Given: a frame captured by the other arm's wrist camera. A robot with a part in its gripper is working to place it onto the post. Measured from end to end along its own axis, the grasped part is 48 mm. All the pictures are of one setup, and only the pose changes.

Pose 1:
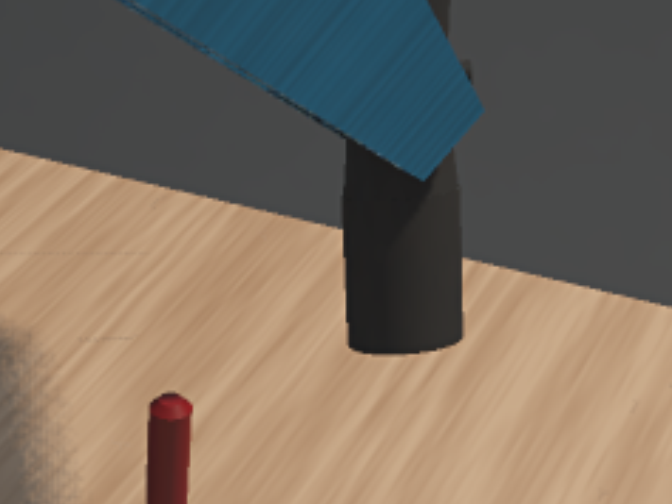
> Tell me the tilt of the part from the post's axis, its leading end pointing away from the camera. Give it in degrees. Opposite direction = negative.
-20
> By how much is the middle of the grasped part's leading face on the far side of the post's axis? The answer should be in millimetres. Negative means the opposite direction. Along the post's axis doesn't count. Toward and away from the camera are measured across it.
+13.5
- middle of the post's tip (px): (170,399)

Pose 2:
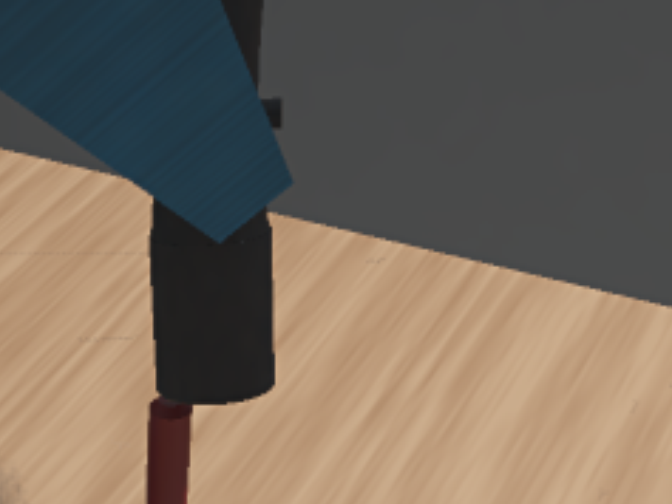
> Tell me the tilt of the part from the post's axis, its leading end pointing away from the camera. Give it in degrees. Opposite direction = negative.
-17
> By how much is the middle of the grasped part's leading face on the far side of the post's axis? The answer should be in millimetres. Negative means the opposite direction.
-4.2
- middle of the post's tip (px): (170,399)

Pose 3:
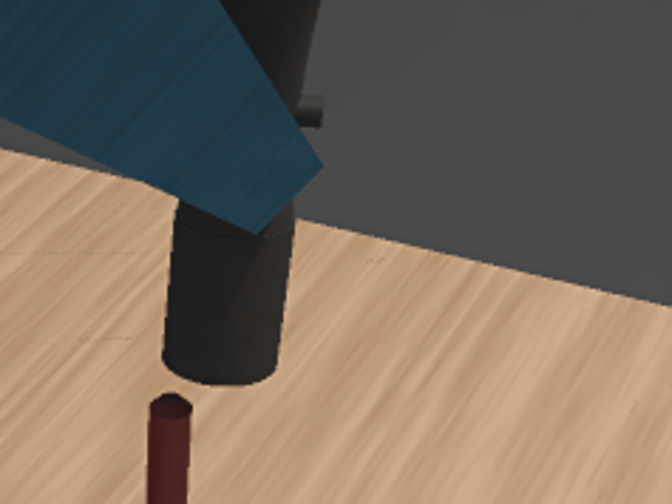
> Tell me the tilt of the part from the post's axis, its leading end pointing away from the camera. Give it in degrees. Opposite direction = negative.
-8
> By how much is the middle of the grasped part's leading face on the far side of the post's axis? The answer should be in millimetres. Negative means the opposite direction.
+2.2
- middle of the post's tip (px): (170,399)

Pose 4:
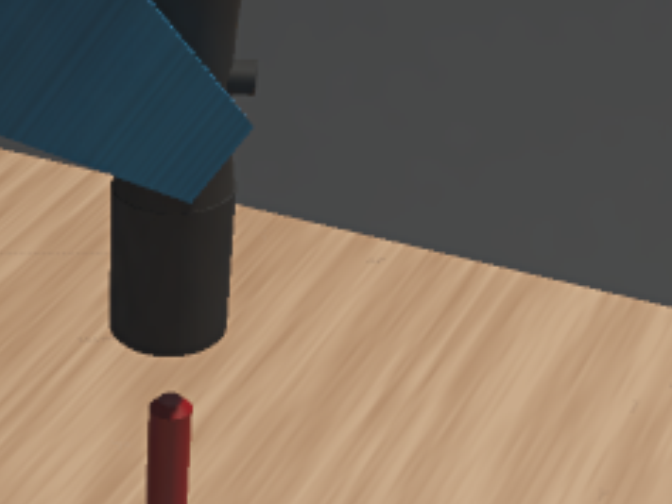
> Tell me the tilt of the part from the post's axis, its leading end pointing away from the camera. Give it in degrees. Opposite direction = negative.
0
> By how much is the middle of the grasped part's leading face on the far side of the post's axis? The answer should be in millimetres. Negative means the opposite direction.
+1.1
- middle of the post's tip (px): (170,399)

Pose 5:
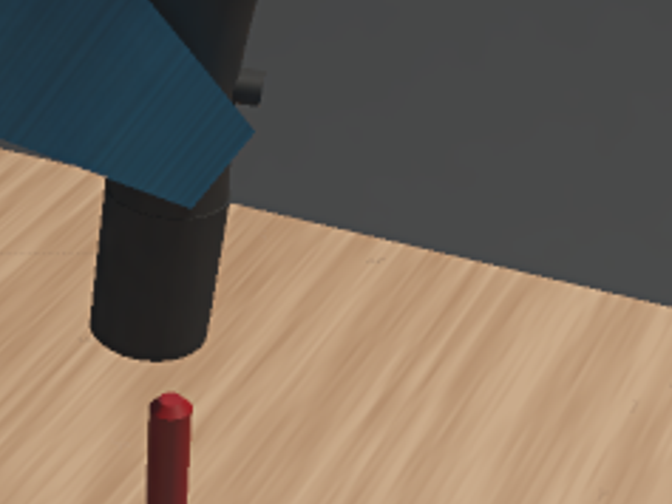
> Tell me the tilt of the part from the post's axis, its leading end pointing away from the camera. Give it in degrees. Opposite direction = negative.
0
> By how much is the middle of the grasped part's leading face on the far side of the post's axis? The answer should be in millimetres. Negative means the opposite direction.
-1.1
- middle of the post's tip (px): (170,399)

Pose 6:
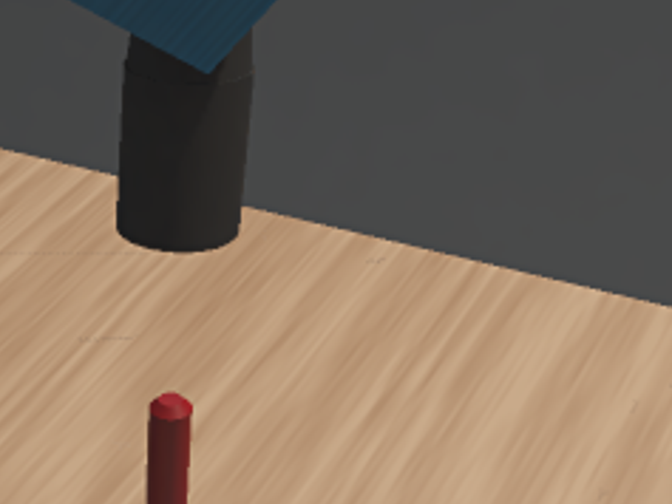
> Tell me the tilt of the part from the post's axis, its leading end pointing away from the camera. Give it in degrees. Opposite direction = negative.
-7
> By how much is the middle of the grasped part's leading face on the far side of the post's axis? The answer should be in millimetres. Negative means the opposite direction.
0.0
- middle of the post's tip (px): (170,399)

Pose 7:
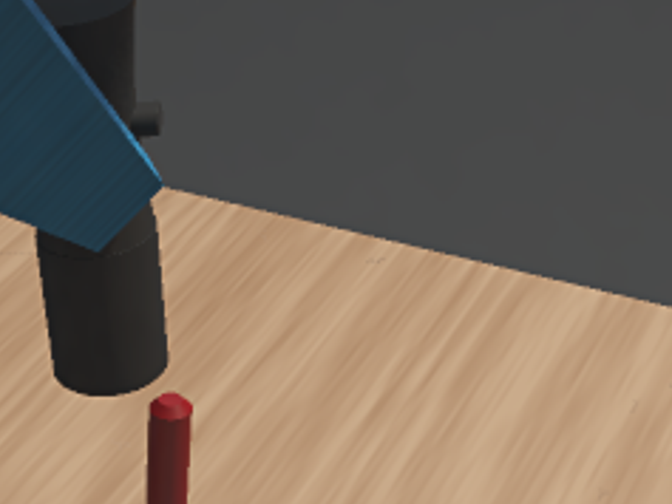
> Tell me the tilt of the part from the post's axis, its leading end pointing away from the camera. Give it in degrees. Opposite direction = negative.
-1
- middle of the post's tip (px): (170,399)

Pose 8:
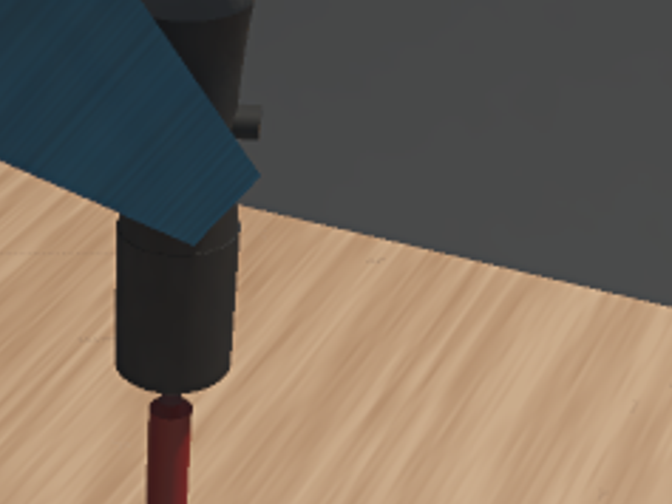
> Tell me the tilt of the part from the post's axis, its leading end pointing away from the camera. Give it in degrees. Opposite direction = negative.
0
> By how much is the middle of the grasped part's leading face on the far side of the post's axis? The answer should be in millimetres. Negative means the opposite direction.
0.0
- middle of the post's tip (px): (170,399)
